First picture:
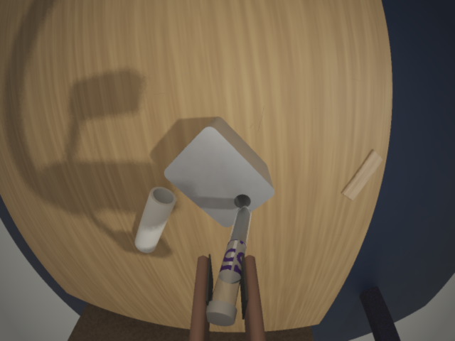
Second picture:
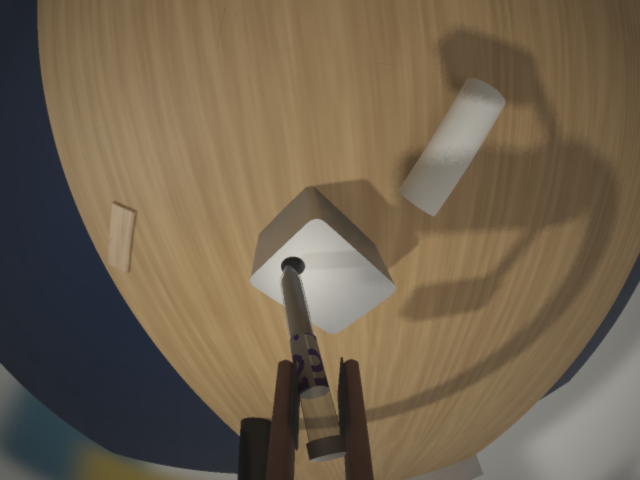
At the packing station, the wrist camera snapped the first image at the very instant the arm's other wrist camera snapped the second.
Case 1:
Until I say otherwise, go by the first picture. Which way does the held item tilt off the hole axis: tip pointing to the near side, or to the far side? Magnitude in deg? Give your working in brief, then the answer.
If it were straight, the held item would be seen about 35° from end-on
It's seen about 31° from end-on
Its back end leans 35 - 31 = 4° to the near side, so its tip points to the far side
Answer: 4 degrees to the far side
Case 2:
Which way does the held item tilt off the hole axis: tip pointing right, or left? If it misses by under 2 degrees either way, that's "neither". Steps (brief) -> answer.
Tip at (245, 207)
50 mm back along its center line: (233, 260)
If it were straight, that would be at (245, 266)
The difference has a component of 12.0 px left
At about 2.17 px/mm, that's 12.0 / 2.17 = 5.5 mm
Its back end leans asin(5.5 / 50) = 6° that way, so its tip points right
Answer: right
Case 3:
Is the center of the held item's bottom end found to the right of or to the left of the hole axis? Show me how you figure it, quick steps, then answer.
Tip at (245, 207), hole at (242, 201)
Gap along the axis ≈ 3.3 mm
Pushed straight in, it lands at (245, 204)
Its miss has a component of 3.0 px right
Scale that way ≈ 1.46 px/mm
Offset = 3.0 / 1.46 = 2.1 mm
Answer: right
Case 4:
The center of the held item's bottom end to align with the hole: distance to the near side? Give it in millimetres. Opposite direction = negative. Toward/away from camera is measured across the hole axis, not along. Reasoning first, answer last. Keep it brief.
The first picture: tip at (245, 207), hole at (242, 201)
The second picture: tip at (288, 267), hole at (293, 266)
Let g be the gap along the axis, d the offset away from the first picture's camera, and s the offset to the right in the first picture
s ≈ 2.0 mm
In the first picture it looks 3.7 mm out along the axis: 0.55 g + 0.84 d - 0.01 s = 3.7
In the second picture it looks 0.2 mm out along the axis: 0.59 g - 0.81 d + 0.06 s = 0.2
Solving: g = 3.3 mm, d = 2.3 mm
Answer: +2.3
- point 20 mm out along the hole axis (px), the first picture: (242, 219)
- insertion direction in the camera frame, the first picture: [0.07, -0.41, 0.91]
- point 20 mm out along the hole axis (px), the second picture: (293, 295)
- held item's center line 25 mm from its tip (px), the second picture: (296, 308)
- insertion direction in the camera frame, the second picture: [-0.10, -0.51, 0.86]
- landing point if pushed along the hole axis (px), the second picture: (288, 263)
